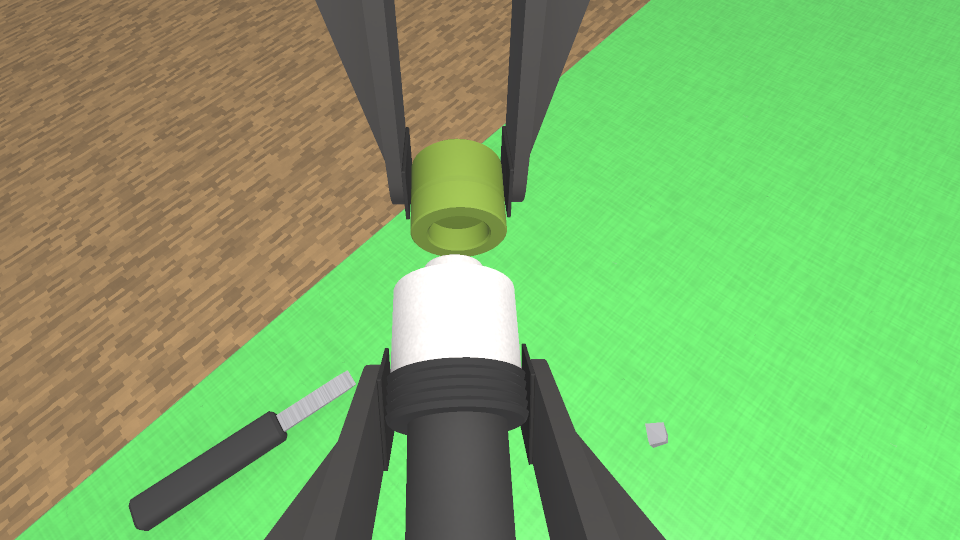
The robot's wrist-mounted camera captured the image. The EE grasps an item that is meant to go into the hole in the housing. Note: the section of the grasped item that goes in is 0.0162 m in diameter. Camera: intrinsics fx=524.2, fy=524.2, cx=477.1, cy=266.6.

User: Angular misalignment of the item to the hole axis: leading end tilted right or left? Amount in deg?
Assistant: 0°
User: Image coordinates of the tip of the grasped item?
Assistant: (453, 269)
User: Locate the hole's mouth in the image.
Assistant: (458, 234)
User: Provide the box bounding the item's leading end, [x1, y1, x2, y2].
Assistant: [424, 254, 482, 282]
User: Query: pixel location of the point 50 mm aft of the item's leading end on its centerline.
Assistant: (458, 469)
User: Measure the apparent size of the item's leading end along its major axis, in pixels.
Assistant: 58 px
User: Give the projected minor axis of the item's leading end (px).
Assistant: 28 px
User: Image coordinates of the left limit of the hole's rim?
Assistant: (428, 235)
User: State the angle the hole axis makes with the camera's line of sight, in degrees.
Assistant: 58°
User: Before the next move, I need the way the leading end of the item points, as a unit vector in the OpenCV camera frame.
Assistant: [-0.04, -0.87, 0.49]
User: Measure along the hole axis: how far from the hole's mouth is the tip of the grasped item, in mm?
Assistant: 10.7 mm
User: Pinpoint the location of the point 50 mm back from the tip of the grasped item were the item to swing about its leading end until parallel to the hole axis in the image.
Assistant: (459, 469)
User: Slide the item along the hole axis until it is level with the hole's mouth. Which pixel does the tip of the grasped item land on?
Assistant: (452, 235)
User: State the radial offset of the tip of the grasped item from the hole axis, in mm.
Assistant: 1.8 mm
